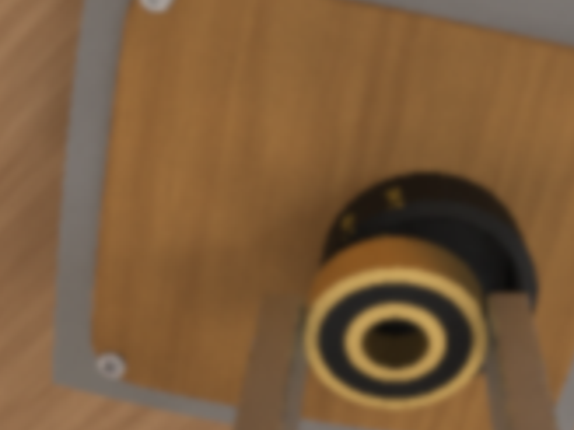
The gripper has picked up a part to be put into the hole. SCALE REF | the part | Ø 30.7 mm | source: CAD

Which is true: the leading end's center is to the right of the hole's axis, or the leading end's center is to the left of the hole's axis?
Left

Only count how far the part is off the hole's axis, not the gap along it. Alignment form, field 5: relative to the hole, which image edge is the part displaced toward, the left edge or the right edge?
Left edge

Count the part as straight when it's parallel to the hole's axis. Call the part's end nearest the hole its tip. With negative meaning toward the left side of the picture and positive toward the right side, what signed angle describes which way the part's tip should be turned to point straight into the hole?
-4°

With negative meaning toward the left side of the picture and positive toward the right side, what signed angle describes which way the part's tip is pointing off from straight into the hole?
+4°

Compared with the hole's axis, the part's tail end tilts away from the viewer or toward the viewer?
Away

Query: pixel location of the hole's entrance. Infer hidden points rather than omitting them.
[429, 300]

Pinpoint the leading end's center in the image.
[395, 311]

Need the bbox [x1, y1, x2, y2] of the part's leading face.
[307, 238, 482, 375]

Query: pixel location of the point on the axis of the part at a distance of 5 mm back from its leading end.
[395, 328]

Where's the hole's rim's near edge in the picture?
[420, 222]

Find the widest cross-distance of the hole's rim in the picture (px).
176 px

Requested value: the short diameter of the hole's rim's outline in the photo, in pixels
148 px

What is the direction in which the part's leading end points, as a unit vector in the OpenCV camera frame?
[0.00, -0.32, 0.95]

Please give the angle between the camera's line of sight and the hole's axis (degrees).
32°

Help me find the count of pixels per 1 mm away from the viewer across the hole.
4.7

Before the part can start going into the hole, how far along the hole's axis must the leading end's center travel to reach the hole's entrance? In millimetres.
3.2 mm

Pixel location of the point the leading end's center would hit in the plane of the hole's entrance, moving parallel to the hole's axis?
[394, 301]

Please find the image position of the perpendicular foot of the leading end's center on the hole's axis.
[431, 309]

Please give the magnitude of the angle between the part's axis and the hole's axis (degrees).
6°
